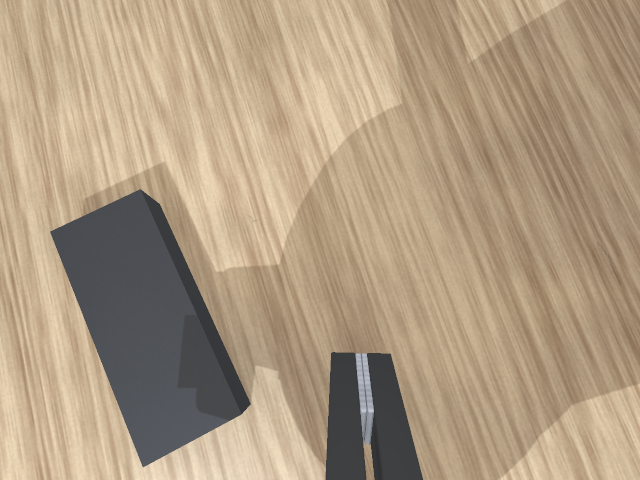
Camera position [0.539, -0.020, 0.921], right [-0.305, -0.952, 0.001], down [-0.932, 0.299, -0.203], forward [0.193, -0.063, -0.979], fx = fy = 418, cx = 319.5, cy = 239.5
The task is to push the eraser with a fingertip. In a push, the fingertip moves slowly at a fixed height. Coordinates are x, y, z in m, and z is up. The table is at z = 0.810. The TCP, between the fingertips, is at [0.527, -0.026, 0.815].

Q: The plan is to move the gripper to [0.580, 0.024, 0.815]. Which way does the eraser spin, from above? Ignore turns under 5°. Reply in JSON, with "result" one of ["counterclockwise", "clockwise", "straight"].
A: {"result": "counterclockwise"}

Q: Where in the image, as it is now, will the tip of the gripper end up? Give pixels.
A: [110, 225]

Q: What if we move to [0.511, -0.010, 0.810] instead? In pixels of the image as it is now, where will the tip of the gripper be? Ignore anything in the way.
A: [313, 452]

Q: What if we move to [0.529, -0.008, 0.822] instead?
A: [282, 384]
